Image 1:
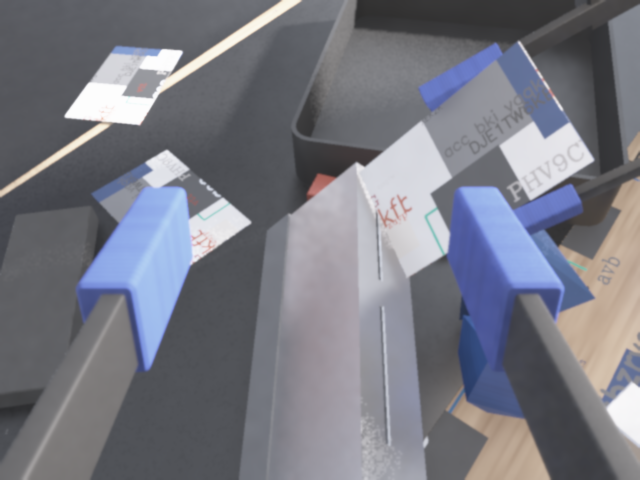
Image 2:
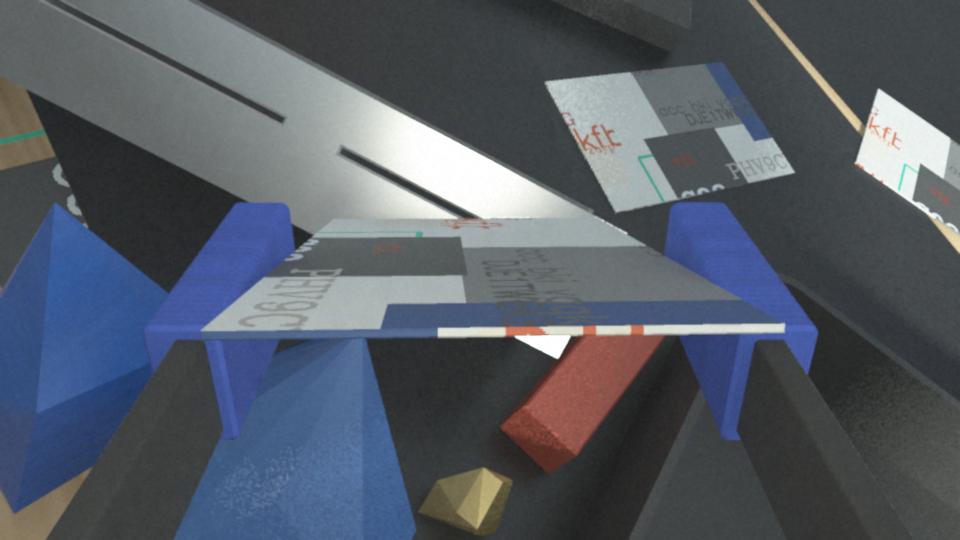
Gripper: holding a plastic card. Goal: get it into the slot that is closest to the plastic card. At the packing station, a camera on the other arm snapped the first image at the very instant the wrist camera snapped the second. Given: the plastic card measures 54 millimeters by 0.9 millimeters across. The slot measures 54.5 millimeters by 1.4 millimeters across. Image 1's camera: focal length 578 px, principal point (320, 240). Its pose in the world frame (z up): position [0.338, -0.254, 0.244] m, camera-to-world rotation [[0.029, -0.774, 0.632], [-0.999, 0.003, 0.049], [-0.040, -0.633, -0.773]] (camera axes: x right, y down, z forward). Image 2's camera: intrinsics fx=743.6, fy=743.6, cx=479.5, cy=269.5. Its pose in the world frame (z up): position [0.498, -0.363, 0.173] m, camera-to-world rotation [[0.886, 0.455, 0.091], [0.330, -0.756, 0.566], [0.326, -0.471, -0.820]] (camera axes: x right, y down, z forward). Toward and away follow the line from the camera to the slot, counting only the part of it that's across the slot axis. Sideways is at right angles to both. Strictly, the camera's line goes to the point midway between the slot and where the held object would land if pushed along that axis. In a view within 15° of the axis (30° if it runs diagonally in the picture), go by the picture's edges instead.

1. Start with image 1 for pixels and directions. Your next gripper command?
Twist the plastic card 28° clockwise, as seen from its tail end. Move the plastic card 1 mm toward the bottom of the picture and 2 mm to the near side. Then push it straight in.
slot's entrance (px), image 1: (378, 228)
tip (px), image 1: (382, 223)
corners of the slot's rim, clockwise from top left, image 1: (375, 185), (377, 186), (381, 278), (379, 276)
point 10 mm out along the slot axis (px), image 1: (394, 217)
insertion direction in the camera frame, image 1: [-0.65, 0.47, 0.60]
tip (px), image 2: (466, 220)
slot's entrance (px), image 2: (458, 212)
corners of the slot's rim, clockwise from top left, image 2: (345, 149), (571, 266), (567, 272), (342, 155)
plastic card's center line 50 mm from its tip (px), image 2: (478, 263)
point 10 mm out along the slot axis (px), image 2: (458, 216)
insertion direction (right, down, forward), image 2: [-0.02, -0.16, 0.99]
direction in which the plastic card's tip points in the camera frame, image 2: [-0.05, -0.19, 0.98]
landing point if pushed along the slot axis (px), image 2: (466, 219)
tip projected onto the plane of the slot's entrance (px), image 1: (379, 225)
